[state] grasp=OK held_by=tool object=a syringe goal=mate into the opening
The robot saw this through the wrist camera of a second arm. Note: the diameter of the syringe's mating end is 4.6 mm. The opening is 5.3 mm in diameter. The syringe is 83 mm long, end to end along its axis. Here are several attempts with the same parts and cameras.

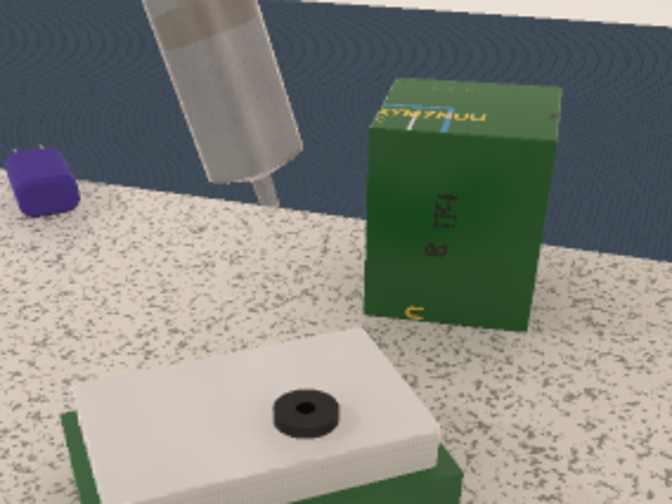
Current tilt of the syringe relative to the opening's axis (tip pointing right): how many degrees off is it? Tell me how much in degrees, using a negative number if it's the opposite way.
17
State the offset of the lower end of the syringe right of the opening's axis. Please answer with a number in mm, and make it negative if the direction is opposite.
-7
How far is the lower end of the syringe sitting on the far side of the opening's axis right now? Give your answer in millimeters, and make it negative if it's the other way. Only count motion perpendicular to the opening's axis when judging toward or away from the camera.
3
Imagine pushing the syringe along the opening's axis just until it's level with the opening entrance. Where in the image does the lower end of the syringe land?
(279, 401)
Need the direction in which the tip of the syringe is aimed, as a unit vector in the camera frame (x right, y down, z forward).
[0.31, 0.82, 0.49]

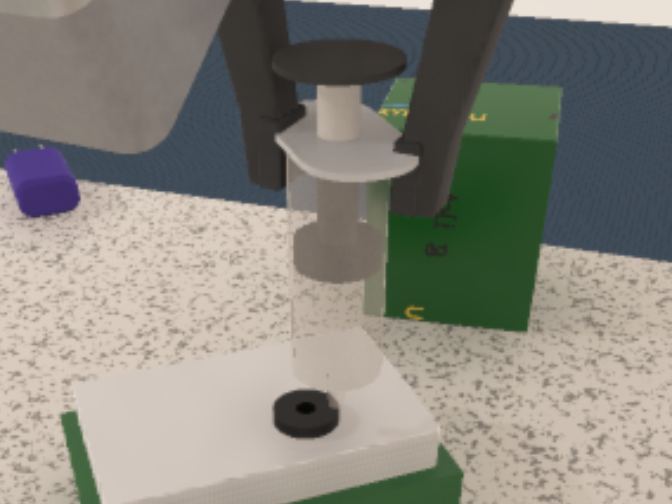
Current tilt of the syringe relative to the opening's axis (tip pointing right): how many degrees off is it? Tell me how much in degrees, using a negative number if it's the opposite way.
0
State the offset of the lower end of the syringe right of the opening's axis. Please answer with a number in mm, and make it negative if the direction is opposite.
8
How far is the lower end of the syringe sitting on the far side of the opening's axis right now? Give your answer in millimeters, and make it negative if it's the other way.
-4
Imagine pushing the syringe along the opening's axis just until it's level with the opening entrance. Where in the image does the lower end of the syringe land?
(335, 417)
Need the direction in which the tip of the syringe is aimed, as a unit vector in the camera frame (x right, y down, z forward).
[0.02, 0.78, 0.62]

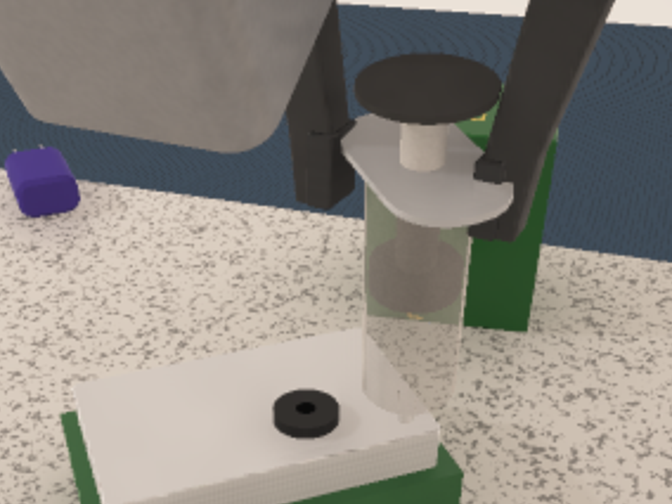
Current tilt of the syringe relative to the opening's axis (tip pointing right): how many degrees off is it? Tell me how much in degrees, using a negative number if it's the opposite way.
1
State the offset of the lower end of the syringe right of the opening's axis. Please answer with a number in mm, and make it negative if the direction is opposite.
25
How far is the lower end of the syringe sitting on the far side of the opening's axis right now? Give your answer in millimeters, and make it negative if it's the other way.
-10
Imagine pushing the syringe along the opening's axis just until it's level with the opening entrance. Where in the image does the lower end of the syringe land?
(404, 434)
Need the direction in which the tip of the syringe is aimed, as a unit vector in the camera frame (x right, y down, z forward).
[0.04, 0.70, 0.71]

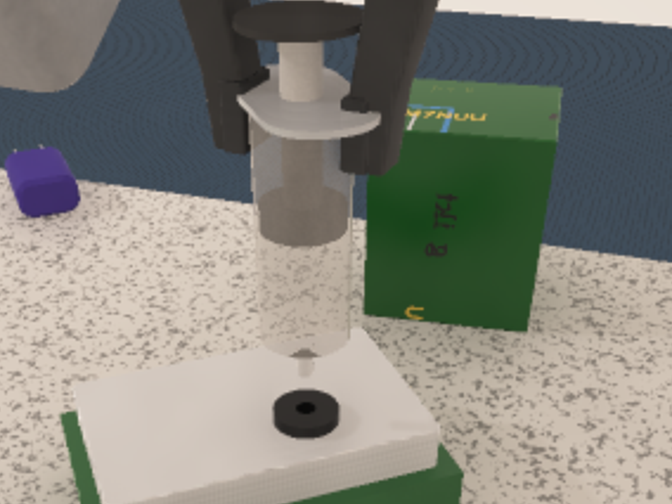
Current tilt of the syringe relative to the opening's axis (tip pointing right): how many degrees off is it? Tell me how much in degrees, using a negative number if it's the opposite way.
0
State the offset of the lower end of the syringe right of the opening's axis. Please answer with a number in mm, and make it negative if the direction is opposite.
0
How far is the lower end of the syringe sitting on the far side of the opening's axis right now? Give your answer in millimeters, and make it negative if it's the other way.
0
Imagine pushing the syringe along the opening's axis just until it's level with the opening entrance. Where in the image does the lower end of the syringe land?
(306, 408)
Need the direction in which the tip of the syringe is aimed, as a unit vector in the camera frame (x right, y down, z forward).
[0.02, 0.78, 0.62]
